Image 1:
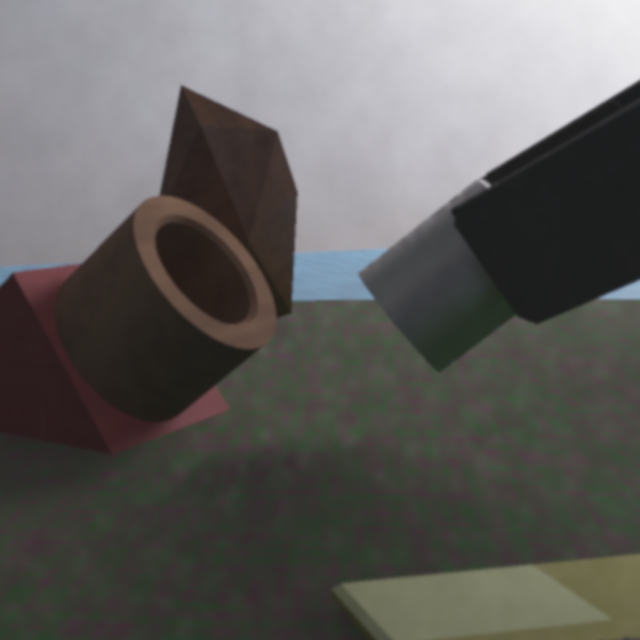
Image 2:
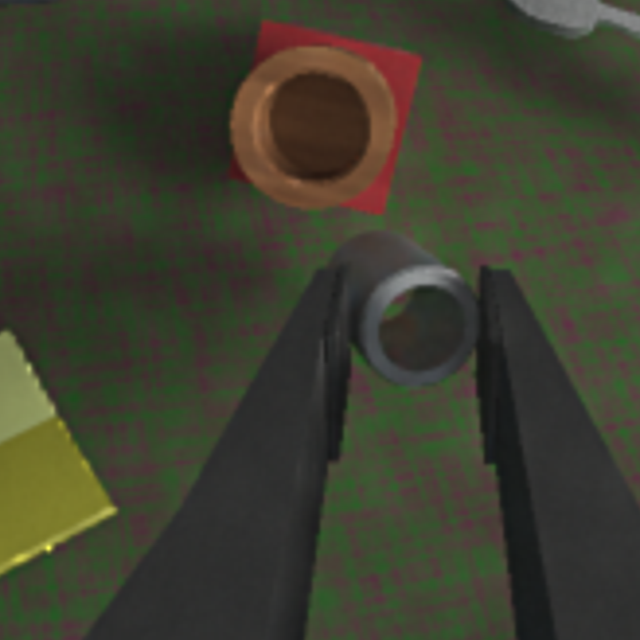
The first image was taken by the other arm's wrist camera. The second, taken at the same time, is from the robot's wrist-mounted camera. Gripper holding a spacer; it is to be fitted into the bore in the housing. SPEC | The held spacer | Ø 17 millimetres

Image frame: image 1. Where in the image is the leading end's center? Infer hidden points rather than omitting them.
(398, 321)

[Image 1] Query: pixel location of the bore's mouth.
(206, 268)

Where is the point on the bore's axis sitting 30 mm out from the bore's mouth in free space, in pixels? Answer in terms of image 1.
(358, 129)

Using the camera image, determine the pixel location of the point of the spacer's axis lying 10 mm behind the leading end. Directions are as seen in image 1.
(455, 277)

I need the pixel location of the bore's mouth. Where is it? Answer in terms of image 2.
(311, 128)

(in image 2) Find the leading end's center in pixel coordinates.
(376, 284)

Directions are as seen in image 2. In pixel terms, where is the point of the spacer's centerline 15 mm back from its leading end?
(407, 314)

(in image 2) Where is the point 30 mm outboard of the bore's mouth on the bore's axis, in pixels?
(286, 149)

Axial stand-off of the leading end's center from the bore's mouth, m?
0.0119 m

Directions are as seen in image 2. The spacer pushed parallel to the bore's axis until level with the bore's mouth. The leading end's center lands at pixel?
(379, 266)

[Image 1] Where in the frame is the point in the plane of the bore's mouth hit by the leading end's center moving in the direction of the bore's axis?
(338, 367)

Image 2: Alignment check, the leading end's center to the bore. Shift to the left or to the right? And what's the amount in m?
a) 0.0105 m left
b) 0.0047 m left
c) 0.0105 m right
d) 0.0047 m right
a

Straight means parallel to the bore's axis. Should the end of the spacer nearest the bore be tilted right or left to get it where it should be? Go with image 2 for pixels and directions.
right

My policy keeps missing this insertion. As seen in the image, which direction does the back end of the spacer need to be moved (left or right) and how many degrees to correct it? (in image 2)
Left, 18.7 degrees

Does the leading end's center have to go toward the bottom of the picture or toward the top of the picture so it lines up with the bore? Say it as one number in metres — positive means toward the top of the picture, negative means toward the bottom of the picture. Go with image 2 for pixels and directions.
0.0226

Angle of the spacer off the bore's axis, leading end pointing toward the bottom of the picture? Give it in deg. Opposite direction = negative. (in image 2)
-2.0

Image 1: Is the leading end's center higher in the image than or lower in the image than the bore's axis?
Lower

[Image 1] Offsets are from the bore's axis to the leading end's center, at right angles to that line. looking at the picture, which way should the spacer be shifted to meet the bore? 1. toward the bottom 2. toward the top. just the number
2
